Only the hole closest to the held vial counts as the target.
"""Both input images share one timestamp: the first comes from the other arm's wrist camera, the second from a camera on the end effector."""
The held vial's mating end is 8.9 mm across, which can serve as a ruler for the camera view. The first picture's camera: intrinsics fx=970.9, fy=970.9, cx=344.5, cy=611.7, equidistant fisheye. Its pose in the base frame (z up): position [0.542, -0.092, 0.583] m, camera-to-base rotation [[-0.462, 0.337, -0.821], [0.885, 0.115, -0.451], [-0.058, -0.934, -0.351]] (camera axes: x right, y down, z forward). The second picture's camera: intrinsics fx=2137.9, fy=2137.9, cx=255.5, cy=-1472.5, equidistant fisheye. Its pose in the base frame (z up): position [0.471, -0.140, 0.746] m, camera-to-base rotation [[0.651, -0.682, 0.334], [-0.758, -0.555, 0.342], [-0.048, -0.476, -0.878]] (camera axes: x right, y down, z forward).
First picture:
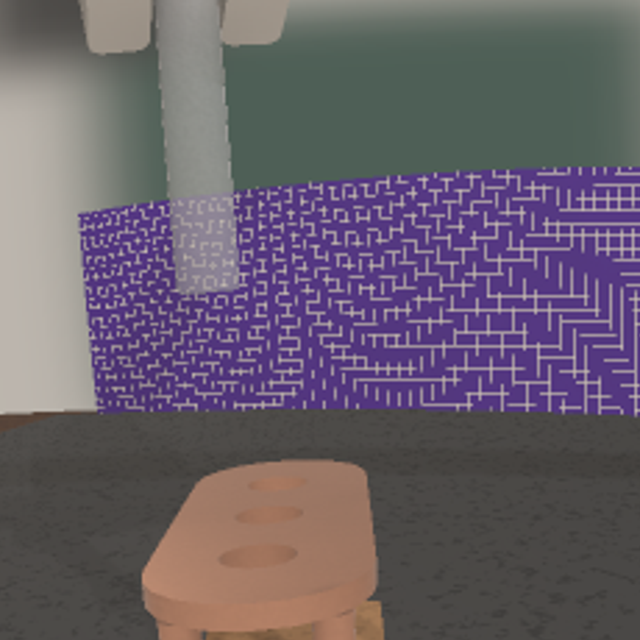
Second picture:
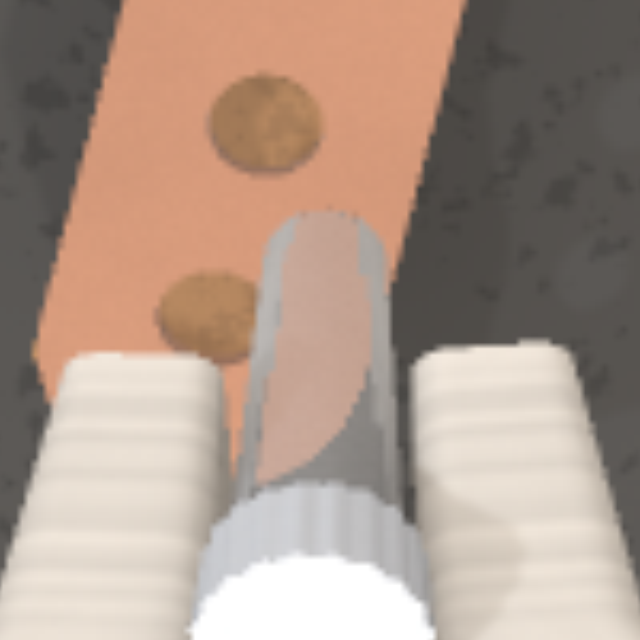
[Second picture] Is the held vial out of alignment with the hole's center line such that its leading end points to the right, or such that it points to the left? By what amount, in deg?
1° left
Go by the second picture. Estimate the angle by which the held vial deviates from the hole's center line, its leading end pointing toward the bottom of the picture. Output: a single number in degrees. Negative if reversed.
0
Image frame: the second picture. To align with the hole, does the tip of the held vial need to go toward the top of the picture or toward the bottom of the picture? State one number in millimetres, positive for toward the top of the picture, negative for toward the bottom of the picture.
2.6
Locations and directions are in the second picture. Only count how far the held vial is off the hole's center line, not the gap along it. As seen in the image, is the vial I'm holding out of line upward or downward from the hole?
downward
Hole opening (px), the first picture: [269, 514]
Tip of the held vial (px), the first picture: [209, 292]
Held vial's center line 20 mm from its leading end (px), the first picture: [197, 153]
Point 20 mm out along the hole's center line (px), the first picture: [258, 378]
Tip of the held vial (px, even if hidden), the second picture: [324, 258]
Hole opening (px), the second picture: [265, 126]
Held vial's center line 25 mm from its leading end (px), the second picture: [321, 370]
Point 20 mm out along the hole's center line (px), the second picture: [254, 183]
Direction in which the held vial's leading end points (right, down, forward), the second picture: [0.04, 0.47, 0.88]
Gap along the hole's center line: 32.8 mm
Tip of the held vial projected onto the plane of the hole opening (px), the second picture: [331, 152]
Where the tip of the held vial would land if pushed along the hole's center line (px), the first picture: [228, 515]
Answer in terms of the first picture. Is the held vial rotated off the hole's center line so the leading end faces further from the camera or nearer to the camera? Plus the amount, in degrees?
0°
